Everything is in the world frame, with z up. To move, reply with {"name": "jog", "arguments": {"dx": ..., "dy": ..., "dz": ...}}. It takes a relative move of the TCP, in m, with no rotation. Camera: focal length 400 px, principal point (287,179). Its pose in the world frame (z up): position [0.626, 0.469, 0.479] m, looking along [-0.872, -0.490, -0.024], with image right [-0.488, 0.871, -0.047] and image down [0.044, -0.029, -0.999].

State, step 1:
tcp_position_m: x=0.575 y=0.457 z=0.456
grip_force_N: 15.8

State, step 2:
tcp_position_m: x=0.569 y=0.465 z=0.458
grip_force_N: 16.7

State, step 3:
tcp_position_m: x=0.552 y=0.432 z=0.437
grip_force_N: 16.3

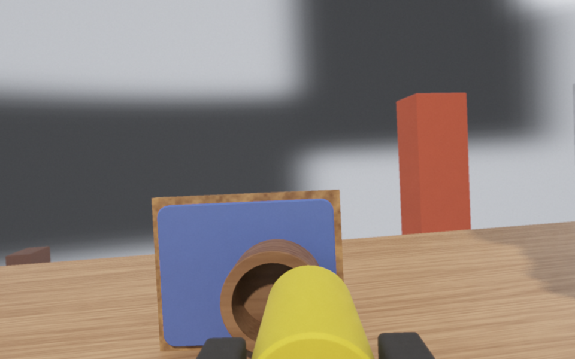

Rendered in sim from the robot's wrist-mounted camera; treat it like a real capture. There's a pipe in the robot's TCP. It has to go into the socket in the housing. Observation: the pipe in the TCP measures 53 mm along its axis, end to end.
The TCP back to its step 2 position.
{"name": "jog", "arguments": {"dx": 0.017, "dy": 0.033, "dz": 0.021}}
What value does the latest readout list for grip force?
16.3 N
